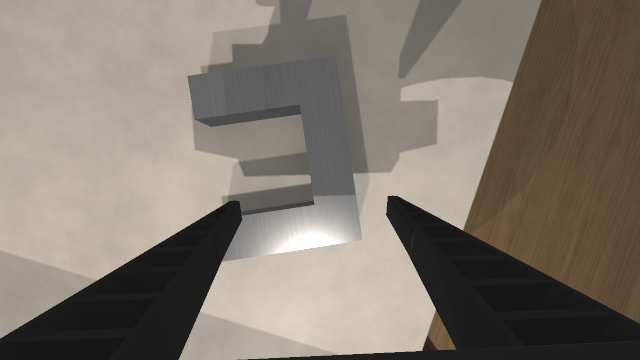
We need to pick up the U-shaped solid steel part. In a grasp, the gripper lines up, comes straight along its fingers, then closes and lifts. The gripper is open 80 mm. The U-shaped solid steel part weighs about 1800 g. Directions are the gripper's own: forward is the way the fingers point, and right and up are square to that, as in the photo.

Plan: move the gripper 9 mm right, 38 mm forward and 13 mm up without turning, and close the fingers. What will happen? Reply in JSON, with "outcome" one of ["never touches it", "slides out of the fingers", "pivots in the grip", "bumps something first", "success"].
{"outcome": "never touches it"}
